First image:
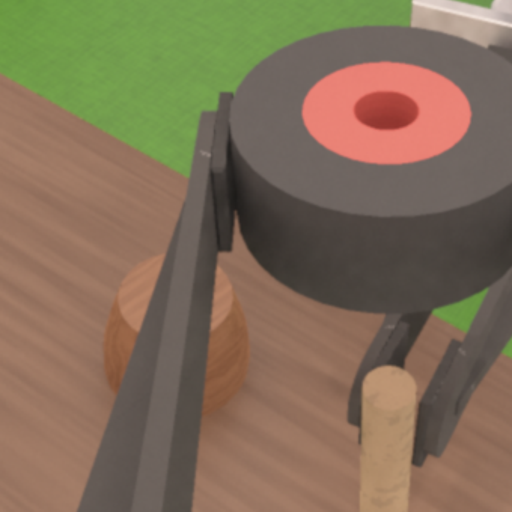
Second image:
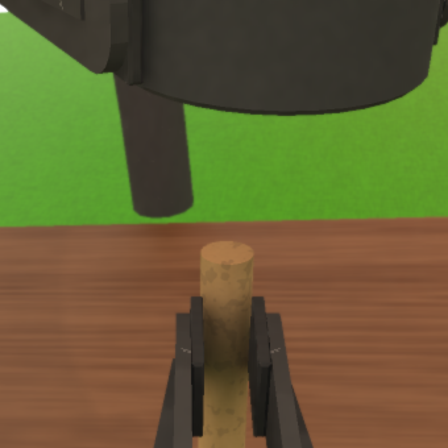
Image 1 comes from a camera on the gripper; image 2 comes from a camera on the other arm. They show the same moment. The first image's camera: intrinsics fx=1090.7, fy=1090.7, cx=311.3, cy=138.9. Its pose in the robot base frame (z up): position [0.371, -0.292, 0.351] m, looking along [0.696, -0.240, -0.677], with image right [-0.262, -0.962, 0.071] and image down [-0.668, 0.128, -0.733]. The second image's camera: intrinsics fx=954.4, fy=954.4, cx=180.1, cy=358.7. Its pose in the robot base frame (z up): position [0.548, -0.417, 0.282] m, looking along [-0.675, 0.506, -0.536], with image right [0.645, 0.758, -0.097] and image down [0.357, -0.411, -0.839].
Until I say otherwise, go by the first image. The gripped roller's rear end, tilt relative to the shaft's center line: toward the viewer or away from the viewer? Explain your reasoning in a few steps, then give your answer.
If it were straight, the gripped roller would be seen about 46° from end-on
It's seen about 48° from end-on
Its rear end leans 48 - 46 = 2° away from the viewer, so its leading end points toward the viewer
Answer: Away
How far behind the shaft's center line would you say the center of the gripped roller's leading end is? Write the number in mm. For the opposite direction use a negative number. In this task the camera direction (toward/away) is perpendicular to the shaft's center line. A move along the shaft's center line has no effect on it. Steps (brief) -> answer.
The first image: leading end at (383,209), shaft at (389,387)
The second image: leading end at (269,63), shaft at (227,252)
Let g be the gap along the axis, d the offset away from the first image's camera, and s the offset to the right in the first image
s ≈ -1.9 mm
In the first image it looks 22.9 mm out along the axis: 0.6 g + 0.8 d + 0.01 s = 22.9
In the second image it looks 23.4 mm out along the axis: 0.9 g - 0.4 d - 0.18 s = 23.4
Solving: g = 28.8 mm, d = 7.1 mm
Answer: 7.1
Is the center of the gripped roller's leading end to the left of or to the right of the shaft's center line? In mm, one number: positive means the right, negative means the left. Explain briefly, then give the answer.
Leading end at (383,209), shaft at (389,387)
Gap along the axis ≈ 28.8 mm
Pushed straight on, it lands at (378,348)
Its miss has a component of 12.8 px to the left
Scale that way ≈ 6.84 px/mm
Offset = 12.8 / 6.84 = 1.9 mm
Answer: -1.9
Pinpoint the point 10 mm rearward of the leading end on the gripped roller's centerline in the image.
(385,150)
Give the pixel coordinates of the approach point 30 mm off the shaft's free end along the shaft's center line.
(396,241)
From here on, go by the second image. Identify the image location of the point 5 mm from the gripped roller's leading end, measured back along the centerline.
(272,21)
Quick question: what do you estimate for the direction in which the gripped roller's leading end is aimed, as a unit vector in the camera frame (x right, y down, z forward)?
[-0.01, 0.83, 0.56]
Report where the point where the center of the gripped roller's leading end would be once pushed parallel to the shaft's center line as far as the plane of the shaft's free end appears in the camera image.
(258,271)
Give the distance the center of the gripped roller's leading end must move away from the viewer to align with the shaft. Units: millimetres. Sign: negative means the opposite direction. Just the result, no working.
5.6
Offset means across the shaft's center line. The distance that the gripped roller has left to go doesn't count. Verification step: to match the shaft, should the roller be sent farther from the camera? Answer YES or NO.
YES
